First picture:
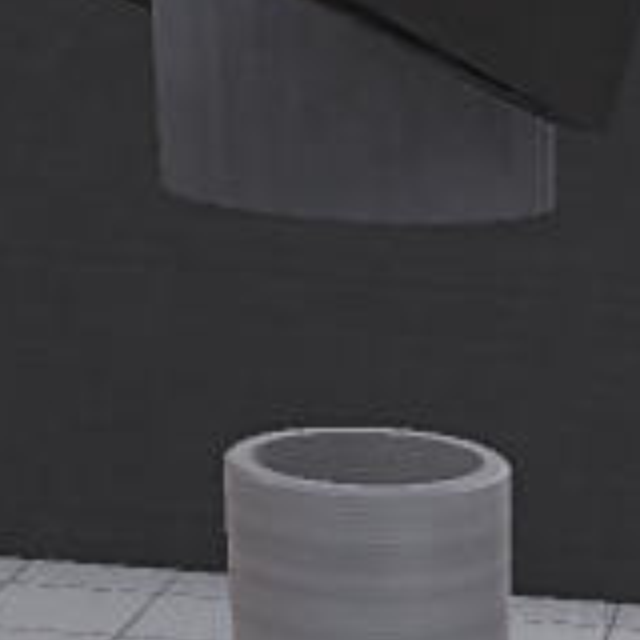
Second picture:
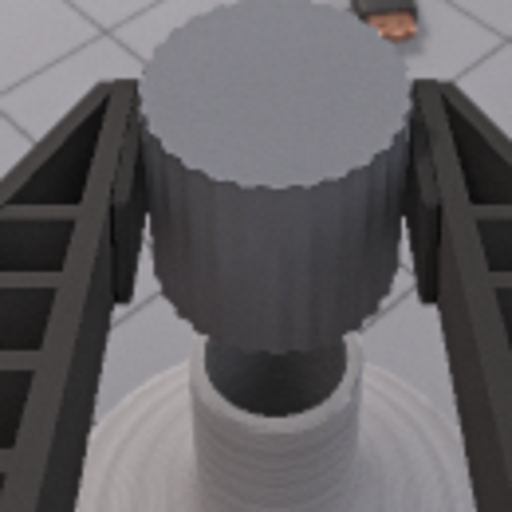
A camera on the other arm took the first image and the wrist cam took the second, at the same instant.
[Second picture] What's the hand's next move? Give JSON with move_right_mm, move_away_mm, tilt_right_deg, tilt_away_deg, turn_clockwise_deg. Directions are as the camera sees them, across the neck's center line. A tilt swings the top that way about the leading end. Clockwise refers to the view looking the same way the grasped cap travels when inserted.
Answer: {"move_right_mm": 0.0, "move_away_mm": 0.0, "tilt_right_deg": 0, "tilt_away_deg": 0, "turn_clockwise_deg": 0}
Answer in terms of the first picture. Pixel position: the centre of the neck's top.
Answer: (368, 457)
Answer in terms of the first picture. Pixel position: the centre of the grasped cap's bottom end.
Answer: (361, 193)
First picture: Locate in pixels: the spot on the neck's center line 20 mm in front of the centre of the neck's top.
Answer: (360, 148)
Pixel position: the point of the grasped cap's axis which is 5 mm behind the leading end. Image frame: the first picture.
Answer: (359, 111)
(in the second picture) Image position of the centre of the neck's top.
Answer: (275, 354)
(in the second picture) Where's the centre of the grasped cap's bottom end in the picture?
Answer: (275, 251)
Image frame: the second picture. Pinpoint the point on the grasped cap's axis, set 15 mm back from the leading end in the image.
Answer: (275, 147)
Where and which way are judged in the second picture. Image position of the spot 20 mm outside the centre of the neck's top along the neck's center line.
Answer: (275, 233)
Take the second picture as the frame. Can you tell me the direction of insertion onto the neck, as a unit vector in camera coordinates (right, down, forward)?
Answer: [0.00, 0.77, 0.64]
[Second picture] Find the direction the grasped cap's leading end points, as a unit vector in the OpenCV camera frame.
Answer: [0.00, 0.77, 0.64]
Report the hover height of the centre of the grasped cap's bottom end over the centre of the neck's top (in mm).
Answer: 17.3 mm
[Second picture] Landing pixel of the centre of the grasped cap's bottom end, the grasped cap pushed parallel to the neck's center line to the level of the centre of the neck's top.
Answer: (275, 354)
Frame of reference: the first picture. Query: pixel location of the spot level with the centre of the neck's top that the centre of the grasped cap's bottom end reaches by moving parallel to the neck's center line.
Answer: (368, 457)
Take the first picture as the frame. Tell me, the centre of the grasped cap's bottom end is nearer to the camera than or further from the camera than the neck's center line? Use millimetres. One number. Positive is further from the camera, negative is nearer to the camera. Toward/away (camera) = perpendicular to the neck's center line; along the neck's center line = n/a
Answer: 0.0
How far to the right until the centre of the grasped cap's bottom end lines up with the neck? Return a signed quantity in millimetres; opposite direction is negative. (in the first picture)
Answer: 0.0
